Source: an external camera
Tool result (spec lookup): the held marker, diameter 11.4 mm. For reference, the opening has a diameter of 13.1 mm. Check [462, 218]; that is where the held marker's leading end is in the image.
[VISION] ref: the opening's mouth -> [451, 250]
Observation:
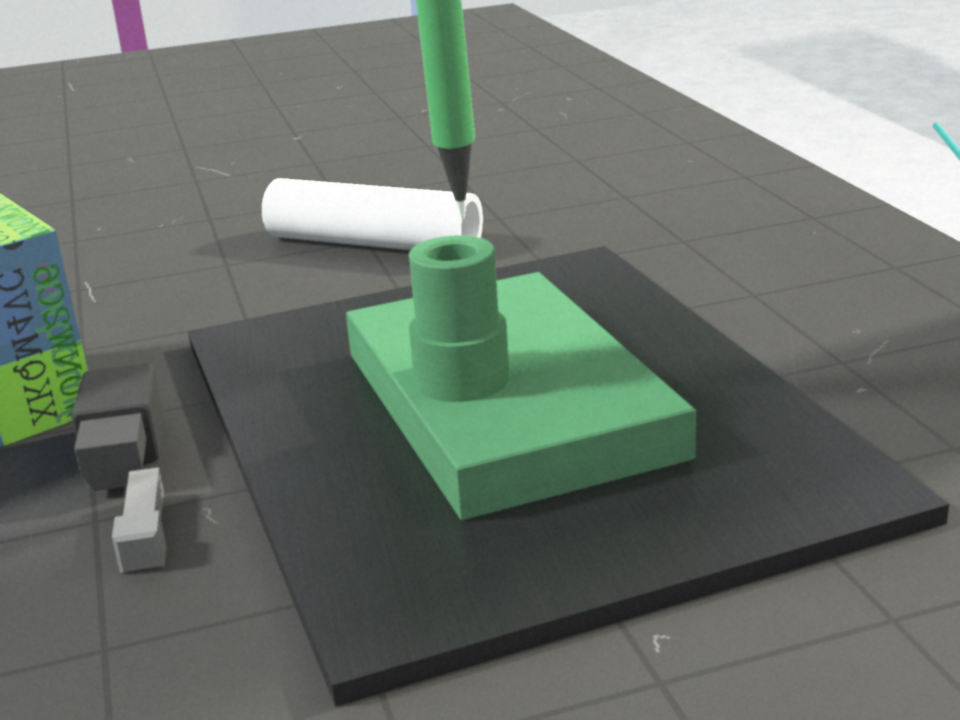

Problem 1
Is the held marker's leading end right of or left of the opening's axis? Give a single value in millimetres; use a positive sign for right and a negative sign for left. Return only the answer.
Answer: 3.5
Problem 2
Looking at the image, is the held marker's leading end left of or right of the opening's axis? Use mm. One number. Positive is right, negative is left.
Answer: 3.5
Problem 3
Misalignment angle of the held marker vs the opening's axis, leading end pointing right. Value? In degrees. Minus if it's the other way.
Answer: 2
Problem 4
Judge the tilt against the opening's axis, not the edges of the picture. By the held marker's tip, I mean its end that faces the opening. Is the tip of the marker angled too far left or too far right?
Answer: Too far right
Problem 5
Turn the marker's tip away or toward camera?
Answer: toward
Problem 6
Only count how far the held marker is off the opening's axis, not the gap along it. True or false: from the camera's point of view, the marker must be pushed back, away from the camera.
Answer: False
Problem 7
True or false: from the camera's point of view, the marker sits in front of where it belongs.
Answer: False
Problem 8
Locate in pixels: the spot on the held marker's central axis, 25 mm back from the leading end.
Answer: [453, 132]
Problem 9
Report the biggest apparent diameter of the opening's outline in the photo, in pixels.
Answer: 49 px
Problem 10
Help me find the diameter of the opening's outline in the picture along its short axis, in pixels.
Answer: 18 px
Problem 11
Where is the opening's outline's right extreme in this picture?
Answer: [476, 248]
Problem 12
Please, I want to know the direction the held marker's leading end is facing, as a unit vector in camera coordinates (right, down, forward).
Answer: [0.09, 0.85, 0.52]
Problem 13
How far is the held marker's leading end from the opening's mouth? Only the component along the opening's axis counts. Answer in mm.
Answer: 3.0 mm
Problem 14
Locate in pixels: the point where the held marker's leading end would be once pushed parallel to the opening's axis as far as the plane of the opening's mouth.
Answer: [463, 228]
